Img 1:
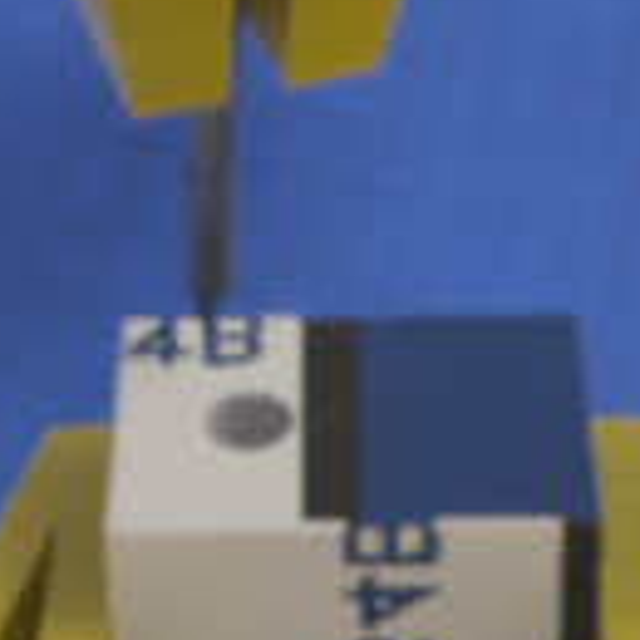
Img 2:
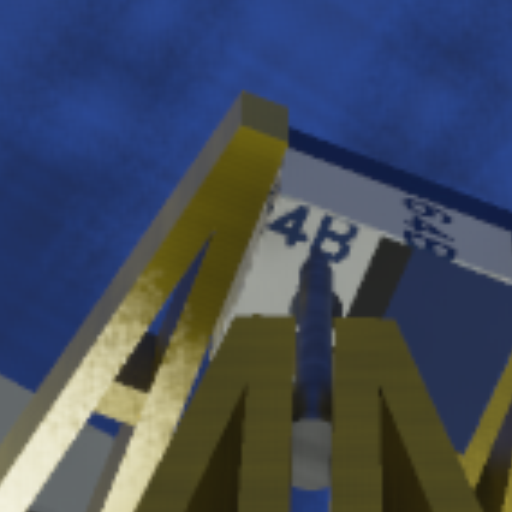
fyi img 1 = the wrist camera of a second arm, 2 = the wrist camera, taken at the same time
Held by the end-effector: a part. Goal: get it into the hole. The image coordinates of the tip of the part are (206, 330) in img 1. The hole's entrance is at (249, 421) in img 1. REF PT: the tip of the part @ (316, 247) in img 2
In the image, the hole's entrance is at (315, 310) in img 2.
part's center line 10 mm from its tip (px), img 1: (209, 180)
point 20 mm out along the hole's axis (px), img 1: (236, 75)
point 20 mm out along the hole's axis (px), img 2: (310, 424)
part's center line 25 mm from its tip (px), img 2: (312, 427)
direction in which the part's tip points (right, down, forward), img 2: [0.02, -0.43, 0.90]
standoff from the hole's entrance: 1 mm
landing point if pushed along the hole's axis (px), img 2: (316, 241)
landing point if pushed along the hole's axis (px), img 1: (207, 349)
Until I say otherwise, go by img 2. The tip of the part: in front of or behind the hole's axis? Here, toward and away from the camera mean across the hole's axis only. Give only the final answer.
in front
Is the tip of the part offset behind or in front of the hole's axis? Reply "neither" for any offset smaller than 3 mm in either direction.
in front
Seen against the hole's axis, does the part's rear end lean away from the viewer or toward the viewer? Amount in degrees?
away, 7.5 degrees
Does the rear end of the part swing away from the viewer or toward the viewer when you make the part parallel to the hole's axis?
toward
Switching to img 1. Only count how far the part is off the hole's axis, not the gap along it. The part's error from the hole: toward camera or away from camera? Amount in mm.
Away from camera, 6 mm.
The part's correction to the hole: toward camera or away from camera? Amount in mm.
Toward camera, 6 mm.
